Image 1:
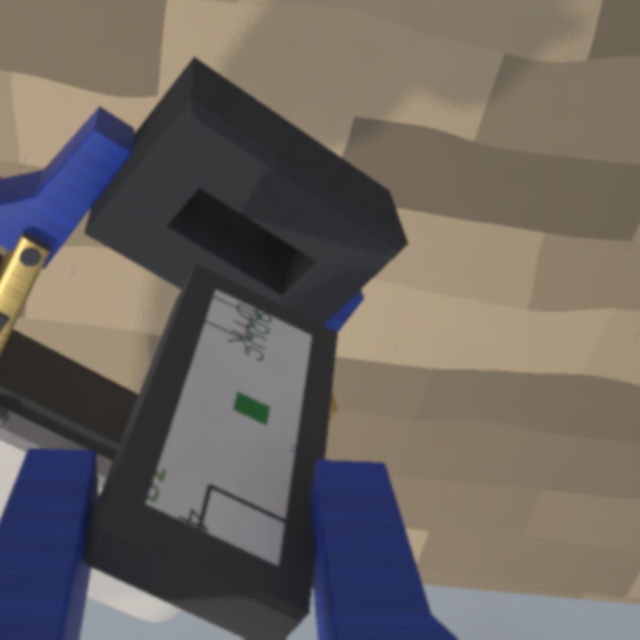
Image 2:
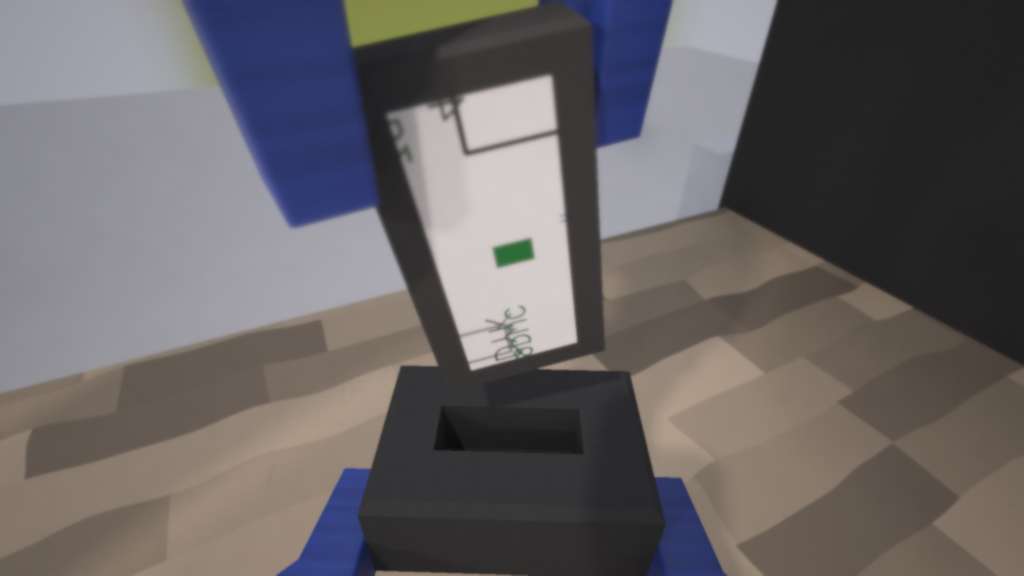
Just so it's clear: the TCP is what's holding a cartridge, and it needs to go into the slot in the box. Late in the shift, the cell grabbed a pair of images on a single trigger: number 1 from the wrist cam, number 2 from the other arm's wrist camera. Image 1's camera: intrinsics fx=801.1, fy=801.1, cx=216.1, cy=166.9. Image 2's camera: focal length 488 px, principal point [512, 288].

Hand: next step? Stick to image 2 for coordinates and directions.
Swing the cartridge's rear end 9° right and 6° away from the camera, pivoting on its leading end. Twist it 13° clockwise, as seen from its rear end. Shift the cartridge 2 mm left and 1 mm towards the camera. Then slide it straight in.

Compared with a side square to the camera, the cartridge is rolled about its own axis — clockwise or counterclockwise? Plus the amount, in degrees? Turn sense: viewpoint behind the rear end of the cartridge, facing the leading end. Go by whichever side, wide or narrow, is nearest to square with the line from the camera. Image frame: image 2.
counterclockwise, 4°

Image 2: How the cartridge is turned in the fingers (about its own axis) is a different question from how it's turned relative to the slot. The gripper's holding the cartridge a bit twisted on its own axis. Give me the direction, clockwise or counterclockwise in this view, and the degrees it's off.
Clockwise, 22°

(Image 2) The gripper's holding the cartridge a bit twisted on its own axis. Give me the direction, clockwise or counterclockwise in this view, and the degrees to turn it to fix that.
Counterclockwise, 22°
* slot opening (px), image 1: [242, 243]
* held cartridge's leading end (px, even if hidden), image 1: [256, 313]
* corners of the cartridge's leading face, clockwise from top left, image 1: [199, 266], [331, 330], [311, 358], [182, 296]
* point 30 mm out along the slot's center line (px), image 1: [246, 348]
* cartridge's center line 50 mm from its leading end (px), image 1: [194, 568]
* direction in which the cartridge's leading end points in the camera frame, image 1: [0.20, -0.47, 0.86]
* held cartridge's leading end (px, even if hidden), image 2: [522, 354]
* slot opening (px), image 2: [509, 428]
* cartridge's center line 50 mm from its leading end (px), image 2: [460, 64]
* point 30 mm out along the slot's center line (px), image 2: [511, 313]
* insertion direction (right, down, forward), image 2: [-0.01, 0.81, 0.59]
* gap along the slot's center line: 20 mm
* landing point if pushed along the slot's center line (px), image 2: [519, 426]
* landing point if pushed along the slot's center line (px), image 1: [252, 247]
